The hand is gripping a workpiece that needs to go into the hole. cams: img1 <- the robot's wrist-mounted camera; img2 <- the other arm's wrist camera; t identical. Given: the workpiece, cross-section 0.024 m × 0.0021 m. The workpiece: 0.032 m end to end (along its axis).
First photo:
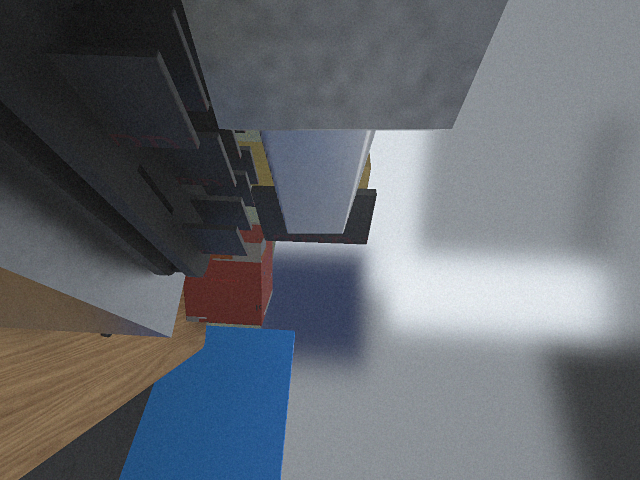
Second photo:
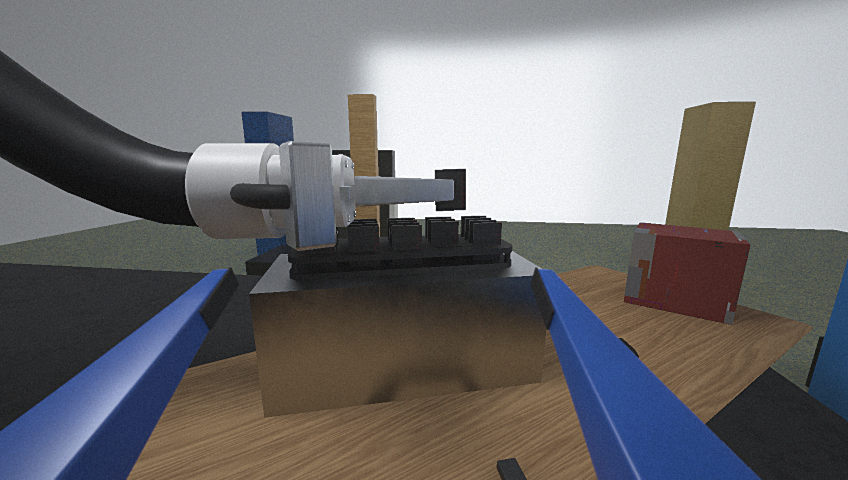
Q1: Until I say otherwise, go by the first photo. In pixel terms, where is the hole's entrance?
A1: [157, 191]

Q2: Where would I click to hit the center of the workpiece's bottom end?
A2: [258, 215]

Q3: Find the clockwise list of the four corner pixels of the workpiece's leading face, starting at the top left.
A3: [251, 185], [265, 235], [264, 240], [250, 191]

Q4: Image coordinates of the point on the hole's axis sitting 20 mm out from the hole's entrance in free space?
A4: [224, 195]

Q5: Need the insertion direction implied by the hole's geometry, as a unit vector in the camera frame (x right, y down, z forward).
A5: [-1.00, -0.05, 0.03]

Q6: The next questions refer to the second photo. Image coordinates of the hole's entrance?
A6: [447, 247]

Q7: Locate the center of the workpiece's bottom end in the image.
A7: [450, 210]

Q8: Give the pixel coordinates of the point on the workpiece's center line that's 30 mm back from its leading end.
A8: [450, 171]

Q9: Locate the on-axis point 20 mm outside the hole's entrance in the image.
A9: [448, 223]

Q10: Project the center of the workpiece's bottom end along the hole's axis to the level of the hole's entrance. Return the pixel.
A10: [449, 249]

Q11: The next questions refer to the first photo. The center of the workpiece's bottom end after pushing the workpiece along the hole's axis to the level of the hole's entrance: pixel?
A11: [152, 210]

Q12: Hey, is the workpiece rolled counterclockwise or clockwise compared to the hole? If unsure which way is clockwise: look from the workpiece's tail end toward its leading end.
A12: Clockwise

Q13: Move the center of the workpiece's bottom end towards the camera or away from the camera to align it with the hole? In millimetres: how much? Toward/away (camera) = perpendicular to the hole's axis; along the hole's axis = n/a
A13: Away, 3 mm

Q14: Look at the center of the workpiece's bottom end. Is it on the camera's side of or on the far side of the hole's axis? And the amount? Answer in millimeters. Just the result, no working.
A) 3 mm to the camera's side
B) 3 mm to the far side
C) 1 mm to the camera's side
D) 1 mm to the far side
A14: A

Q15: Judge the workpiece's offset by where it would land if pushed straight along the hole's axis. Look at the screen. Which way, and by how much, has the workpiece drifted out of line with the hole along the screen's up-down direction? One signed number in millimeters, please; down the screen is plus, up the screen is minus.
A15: +5 mm

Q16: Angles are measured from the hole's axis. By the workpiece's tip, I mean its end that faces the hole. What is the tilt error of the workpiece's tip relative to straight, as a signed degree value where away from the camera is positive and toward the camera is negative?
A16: +2°

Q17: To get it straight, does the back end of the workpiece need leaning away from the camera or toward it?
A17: Away from the camera

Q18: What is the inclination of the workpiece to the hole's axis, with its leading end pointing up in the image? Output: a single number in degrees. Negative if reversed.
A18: -1
